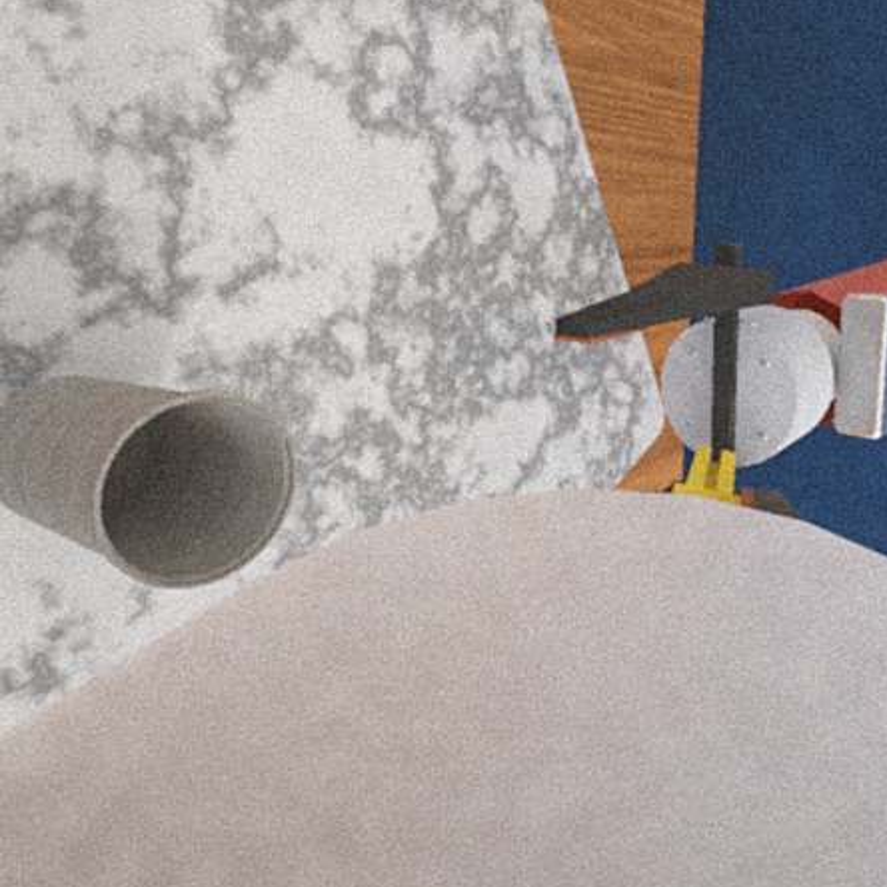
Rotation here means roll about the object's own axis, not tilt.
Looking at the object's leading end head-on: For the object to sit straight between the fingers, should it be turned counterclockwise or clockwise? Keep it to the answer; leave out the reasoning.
clockwise
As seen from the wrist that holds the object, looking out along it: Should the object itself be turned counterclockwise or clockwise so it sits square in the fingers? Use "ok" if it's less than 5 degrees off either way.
counterclockwise
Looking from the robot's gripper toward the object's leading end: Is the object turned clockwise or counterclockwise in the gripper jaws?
clockwise
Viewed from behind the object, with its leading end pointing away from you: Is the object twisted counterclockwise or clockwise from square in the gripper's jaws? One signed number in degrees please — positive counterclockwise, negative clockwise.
-14
